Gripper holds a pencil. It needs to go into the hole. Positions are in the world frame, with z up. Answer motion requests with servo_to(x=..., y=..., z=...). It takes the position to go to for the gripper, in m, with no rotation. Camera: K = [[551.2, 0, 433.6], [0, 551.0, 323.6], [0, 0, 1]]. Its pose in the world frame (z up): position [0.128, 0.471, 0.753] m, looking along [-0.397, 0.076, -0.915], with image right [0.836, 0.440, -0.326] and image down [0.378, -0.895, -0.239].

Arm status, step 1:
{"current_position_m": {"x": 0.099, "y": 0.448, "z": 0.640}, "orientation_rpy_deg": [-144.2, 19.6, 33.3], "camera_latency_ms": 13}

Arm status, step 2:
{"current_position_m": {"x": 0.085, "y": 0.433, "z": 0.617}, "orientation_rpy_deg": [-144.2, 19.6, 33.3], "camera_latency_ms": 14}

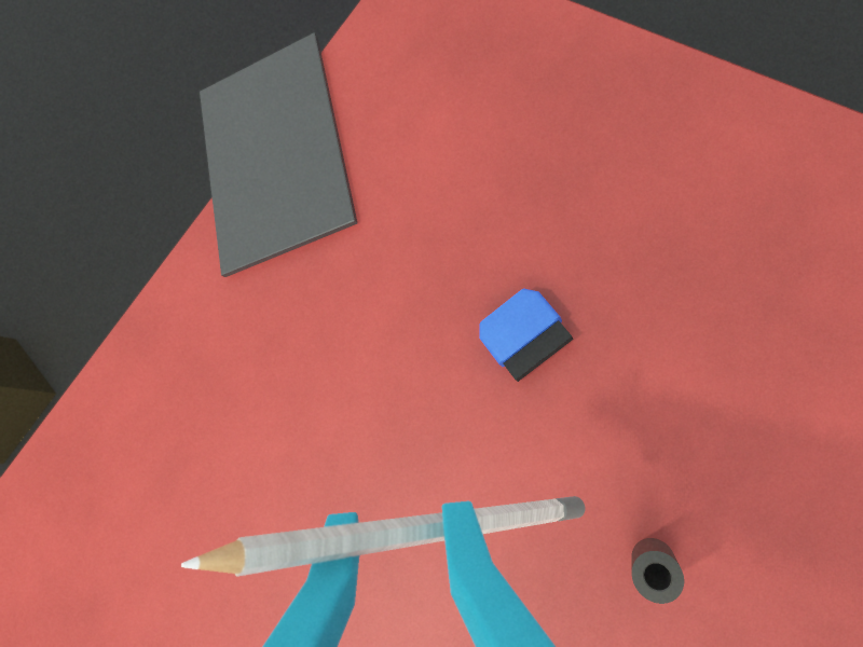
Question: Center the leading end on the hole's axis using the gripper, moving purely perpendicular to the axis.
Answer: servo_to(x=0.117, y=0.423, z=0.617)

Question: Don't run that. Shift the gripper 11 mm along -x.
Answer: servo_to(x=0.074, y=0.433, z=0.617)
